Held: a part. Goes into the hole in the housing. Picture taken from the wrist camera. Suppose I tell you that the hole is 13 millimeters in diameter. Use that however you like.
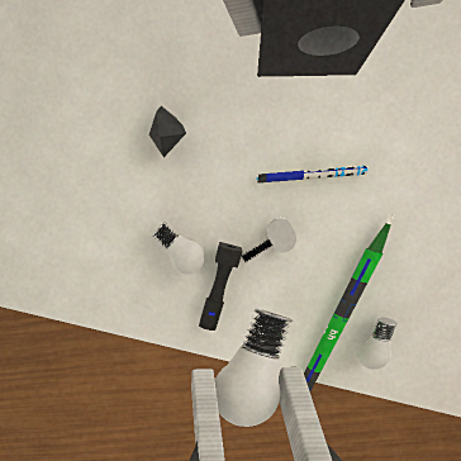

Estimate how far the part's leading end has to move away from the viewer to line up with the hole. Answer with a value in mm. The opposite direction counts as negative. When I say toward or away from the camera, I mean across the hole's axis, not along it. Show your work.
Leading end at (274, 313), hole at (327, 41)
Gap along the axis ≈ 62.1 mm
Pushed straight in, it lands at (308, 45)
Its miss has a component of 2.5 px away from the viewer
Scale that way ≈ 2.18 px/mm
Offset = 2.5 / 2.18 = 1.1 mm
Final answer: -1.1

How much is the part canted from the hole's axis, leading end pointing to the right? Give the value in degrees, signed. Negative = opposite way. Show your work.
Leading end at (274, 313)
30 mm back along its center line: (240, 407)
If it were straight, that would be at (261, 408)
The difference has a component of 20.6 px to the left
At about 3.27 px/mm, that's 20.6 / 3.27 = 6.3 mm
Its tail end leans asin(6.3 / 30) = 12° that way, so its leading end points to the right
Final answer: 12

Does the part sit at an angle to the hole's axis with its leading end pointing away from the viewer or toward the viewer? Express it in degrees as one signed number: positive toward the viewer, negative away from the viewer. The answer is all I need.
-8

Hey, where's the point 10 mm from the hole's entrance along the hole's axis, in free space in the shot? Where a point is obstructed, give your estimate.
(320, 94)
